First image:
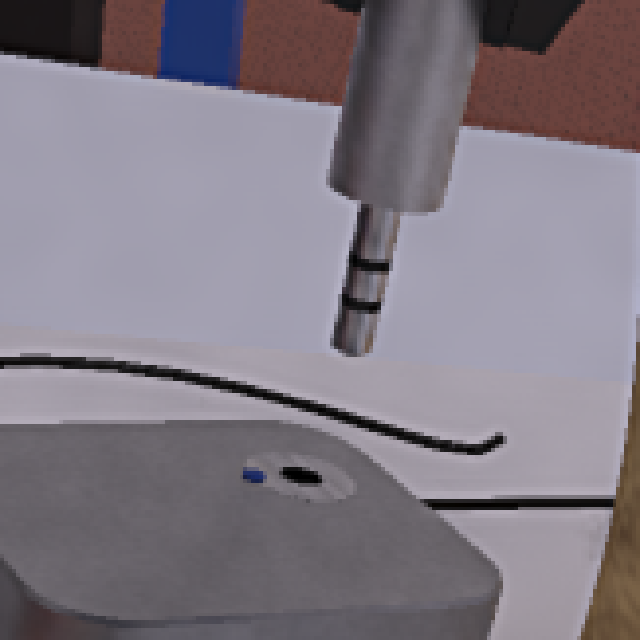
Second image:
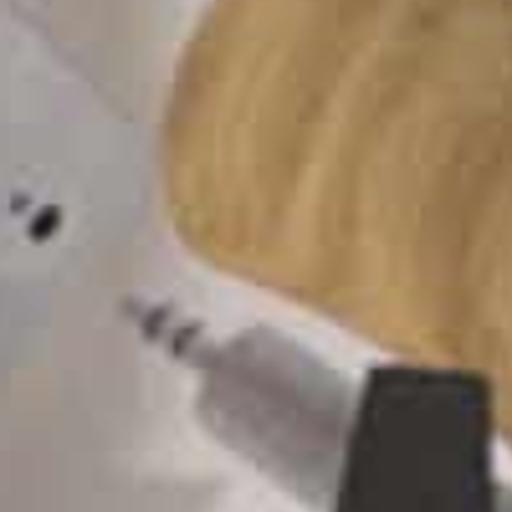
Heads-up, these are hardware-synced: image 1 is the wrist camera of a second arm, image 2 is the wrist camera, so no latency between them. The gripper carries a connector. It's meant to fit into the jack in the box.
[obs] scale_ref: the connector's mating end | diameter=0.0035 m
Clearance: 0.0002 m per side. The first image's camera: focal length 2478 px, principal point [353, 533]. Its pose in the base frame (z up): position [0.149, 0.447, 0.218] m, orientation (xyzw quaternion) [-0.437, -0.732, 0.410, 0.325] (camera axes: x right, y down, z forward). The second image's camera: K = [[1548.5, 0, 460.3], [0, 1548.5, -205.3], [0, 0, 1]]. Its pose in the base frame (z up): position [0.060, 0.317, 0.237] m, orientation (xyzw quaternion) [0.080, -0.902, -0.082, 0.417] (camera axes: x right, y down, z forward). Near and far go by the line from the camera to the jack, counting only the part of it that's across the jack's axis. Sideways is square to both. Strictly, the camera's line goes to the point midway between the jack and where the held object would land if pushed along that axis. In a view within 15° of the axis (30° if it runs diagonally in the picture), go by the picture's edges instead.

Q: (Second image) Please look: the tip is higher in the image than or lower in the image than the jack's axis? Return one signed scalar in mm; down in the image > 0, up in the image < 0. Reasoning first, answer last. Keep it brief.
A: Tip at [128, 300], jack at [45, 223]
Gap along the axis ≈ 12.0 mm
Pushed straight in, it lands at [43, 239]
Its miss has a component of 14.6 px down in the image
Scale that way ≈ 11.59 px/mm
Offset = 14.6 / 11.59 = 1.3 mm
Answer: 1.3
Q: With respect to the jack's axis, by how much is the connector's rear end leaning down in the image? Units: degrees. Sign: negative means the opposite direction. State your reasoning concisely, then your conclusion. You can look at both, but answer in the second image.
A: Tip at [128, 300]
20 mm back along its center line: [290, 414]
If it were straight, that would be at [291, 415]
The difference has a component of 0.5 px up in the image
At about 13.28 px/mm, that's 0.5 / 13.28 = 0.0 mm
Its rear end leans asin(0.0 / 20) = 0° that way
Answer: 0
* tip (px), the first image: [349, 352]
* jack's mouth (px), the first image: [301, 476]
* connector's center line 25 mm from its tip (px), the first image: [413, 60]
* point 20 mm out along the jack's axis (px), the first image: [350, 256]
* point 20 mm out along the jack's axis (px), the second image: [192, 326]
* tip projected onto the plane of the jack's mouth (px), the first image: [319, 482]
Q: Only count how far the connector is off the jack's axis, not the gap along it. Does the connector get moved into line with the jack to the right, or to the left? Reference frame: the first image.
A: left
